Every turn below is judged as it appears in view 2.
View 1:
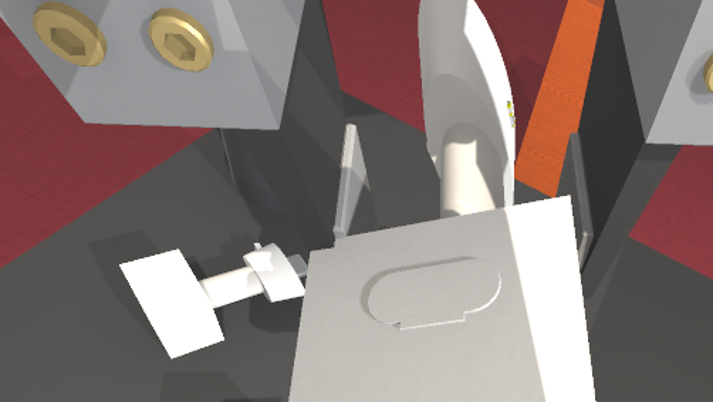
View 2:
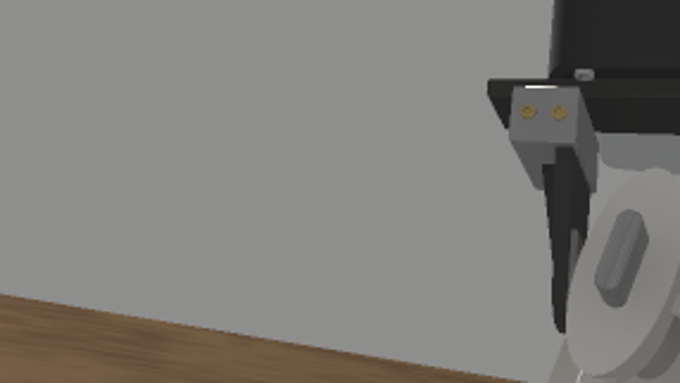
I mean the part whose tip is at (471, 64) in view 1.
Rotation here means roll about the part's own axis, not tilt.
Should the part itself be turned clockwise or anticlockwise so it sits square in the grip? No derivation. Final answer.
anticlockwise
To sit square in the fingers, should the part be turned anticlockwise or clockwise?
anticlockwise
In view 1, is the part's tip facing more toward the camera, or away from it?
away
